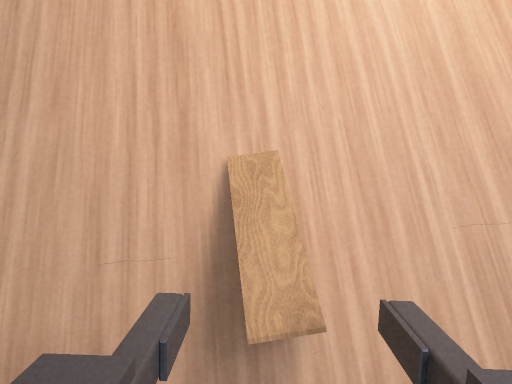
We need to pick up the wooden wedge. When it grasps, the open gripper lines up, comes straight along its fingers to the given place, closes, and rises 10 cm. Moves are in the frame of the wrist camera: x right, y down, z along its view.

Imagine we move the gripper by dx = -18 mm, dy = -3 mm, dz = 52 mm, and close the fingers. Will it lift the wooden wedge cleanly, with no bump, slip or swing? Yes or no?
No
